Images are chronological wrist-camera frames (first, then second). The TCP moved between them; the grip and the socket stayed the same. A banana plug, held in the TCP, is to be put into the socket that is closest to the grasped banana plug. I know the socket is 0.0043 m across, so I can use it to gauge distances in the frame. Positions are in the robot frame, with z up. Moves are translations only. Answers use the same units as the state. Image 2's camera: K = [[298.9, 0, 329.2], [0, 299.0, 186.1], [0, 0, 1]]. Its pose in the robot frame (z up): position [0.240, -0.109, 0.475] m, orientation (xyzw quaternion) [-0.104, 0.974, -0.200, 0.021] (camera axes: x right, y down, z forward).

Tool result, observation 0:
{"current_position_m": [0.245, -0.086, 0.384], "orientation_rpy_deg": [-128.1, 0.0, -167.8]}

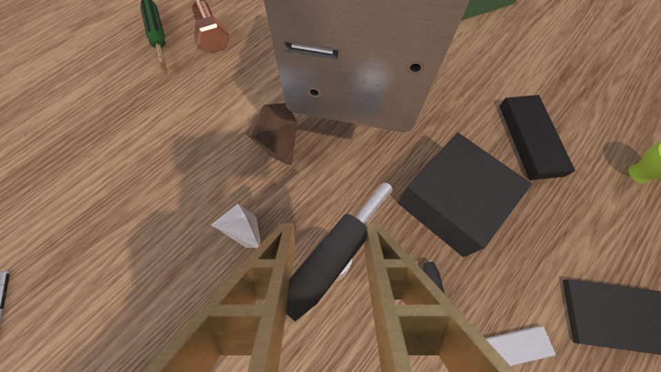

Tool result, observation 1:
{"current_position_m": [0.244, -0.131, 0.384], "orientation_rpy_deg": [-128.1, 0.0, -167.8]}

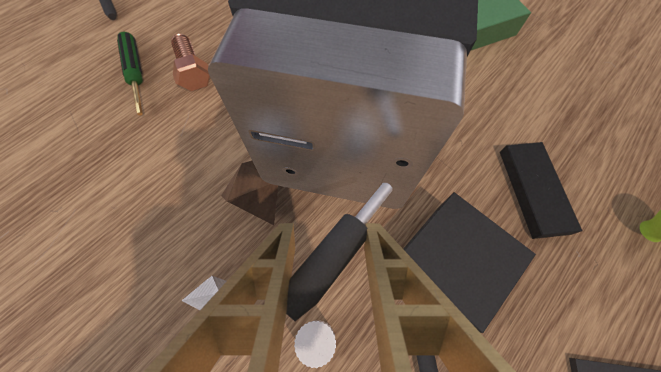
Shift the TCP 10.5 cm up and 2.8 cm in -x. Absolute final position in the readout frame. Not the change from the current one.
[0.216, -0.131, 0.489]
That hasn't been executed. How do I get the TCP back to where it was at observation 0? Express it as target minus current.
[0.001, 0.045, 0.000]
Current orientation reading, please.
[-128.1, 0.0, -167.8]
